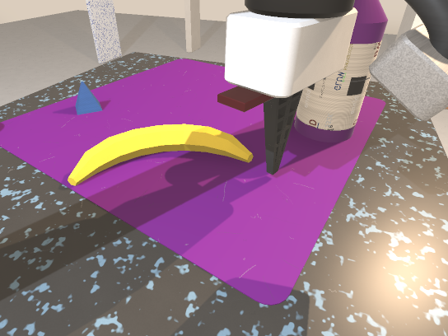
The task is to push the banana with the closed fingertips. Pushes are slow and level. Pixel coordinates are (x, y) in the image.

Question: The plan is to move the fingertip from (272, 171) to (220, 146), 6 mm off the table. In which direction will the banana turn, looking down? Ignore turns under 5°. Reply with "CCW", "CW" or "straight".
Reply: CCW
